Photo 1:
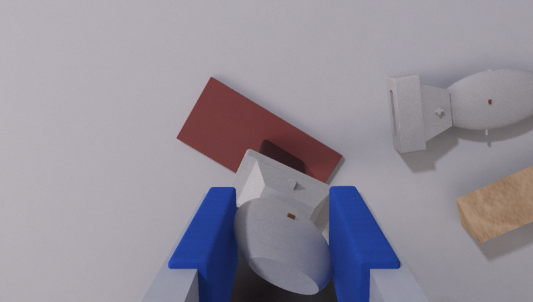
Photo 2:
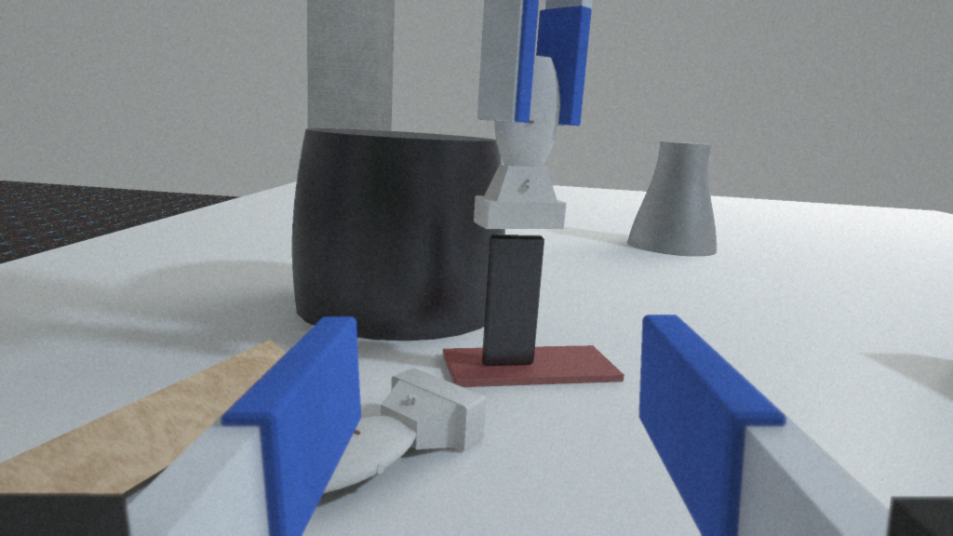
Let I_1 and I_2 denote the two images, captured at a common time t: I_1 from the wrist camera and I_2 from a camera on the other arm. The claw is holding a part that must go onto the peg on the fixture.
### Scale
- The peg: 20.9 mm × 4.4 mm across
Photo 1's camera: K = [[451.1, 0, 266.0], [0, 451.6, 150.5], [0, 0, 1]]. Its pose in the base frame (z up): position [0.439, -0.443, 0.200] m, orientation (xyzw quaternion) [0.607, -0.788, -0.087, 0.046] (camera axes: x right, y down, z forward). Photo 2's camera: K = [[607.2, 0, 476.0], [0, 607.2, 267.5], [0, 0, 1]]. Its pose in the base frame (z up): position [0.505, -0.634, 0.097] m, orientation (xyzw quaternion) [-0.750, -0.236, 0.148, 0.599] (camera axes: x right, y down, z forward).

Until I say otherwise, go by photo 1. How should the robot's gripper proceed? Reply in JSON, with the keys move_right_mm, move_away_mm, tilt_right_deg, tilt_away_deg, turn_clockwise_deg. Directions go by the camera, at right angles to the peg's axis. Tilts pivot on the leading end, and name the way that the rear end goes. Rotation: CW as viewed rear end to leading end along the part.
{"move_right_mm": 0.0, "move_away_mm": 0.1, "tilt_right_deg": 0, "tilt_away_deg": 0, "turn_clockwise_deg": 6}

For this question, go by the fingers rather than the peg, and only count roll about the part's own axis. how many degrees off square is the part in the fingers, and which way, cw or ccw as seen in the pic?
26° cw

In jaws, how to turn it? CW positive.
-26°
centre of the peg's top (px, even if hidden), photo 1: (282, 185)
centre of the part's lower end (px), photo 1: (282, 188)
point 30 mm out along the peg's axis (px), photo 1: (283, 216)
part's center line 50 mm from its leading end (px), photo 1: (283, 253)
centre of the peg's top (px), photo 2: (517, 235)
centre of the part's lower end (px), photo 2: (518, 225)
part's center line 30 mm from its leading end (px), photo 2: (524, 144)
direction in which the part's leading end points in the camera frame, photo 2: [-0.06, 0.97, 0.24]
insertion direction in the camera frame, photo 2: [-0.06, 0.97, 0.24]
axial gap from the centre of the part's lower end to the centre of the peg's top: 3.7 mm
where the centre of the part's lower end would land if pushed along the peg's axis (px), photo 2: (517, 235)
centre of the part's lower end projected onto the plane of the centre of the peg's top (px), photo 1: (282, 185)
